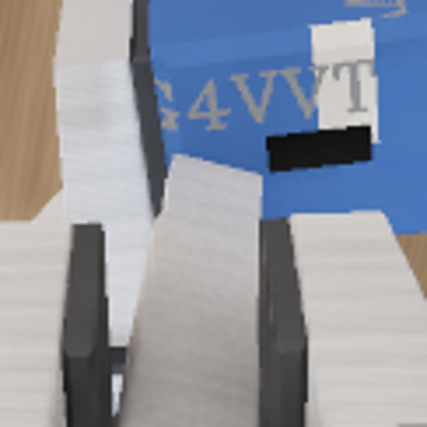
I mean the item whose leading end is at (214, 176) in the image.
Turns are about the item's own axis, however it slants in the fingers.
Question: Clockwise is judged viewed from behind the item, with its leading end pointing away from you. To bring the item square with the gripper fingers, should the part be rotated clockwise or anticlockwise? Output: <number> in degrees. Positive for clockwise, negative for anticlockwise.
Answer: -16
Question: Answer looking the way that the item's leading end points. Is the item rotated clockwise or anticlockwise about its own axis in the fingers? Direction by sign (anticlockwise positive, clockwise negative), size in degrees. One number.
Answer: -16
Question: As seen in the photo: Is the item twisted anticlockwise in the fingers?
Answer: no
